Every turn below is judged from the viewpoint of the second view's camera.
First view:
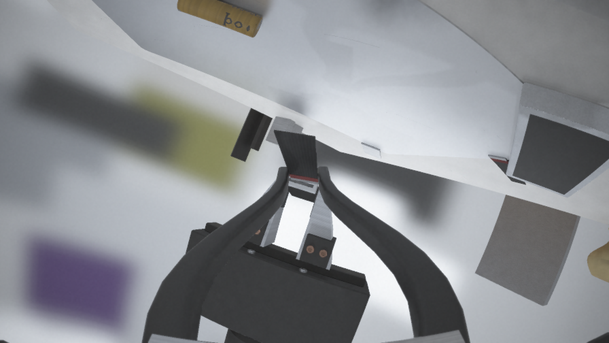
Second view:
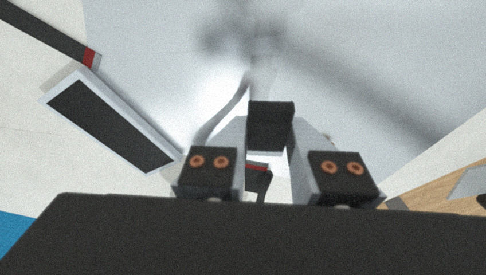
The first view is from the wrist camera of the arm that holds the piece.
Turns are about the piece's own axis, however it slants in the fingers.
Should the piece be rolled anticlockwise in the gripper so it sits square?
no

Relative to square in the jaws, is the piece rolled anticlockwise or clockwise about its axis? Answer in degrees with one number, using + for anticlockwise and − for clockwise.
12
